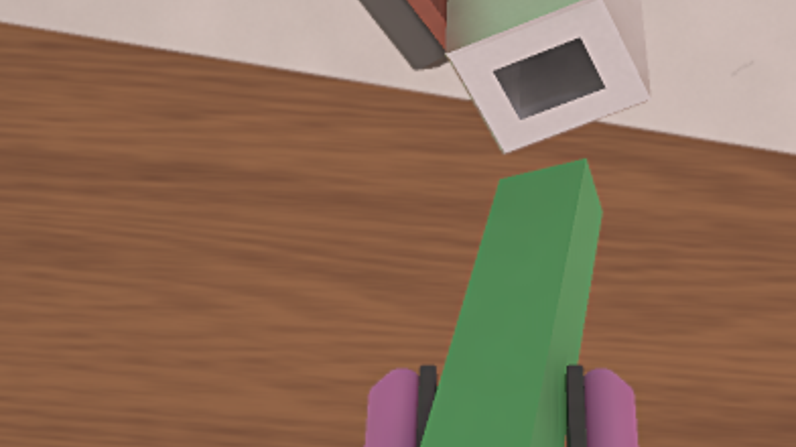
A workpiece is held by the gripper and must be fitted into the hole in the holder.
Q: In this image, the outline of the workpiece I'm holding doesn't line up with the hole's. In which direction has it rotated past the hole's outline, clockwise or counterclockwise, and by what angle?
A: Clockwise, 7°.

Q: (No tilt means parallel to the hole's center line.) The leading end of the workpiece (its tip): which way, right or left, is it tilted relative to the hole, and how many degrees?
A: Right, 6°

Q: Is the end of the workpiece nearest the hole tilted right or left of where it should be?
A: right

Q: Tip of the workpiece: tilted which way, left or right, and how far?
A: 6° to the right

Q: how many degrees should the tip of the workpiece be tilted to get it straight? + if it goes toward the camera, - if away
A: +15°

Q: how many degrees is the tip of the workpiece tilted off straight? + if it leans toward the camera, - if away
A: -15°

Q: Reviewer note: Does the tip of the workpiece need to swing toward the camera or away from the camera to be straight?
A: The tip needs to swing 15° toward the camera.
